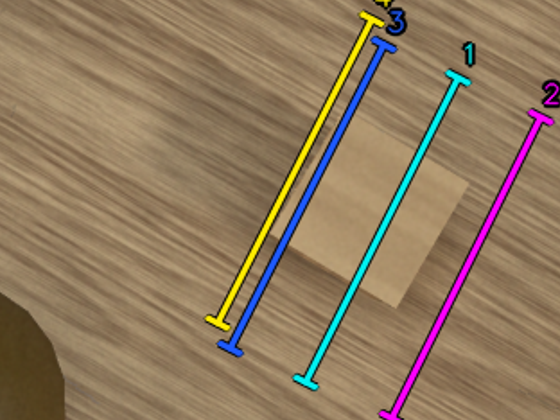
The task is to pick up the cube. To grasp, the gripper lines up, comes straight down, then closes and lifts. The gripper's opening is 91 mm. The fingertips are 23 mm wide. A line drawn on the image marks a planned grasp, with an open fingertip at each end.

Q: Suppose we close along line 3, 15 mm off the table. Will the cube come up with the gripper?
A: Yes
